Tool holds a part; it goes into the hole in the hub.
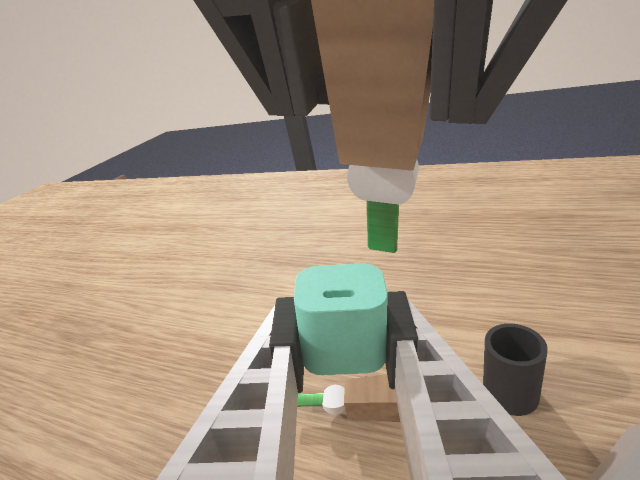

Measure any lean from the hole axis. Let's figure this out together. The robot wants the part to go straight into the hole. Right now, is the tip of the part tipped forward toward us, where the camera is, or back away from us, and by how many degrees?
Back away from us, 12 degrees.

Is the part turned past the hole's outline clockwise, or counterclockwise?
clockwise

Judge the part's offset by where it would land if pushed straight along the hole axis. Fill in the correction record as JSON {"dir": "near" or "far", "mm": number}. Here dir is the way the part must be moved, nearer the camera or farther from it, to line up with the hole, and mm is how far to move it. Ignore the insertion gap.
{"dir": "near", "mm": 1.7}

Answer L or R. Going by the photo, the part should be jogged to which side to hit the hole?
L

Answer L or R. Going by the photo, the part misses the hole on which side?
R
